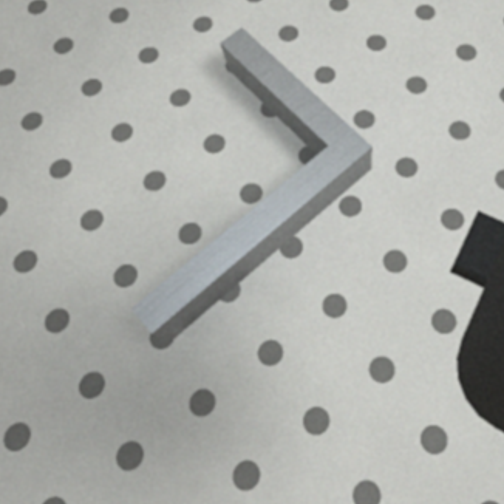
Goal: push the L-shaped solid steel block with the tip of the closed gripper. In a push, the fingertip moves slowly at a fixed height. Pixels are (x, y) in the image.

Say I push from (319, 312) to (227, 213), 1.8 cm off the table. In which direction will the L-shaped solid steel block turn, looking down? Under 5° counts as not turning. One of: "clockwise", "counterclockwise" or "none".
clockwise
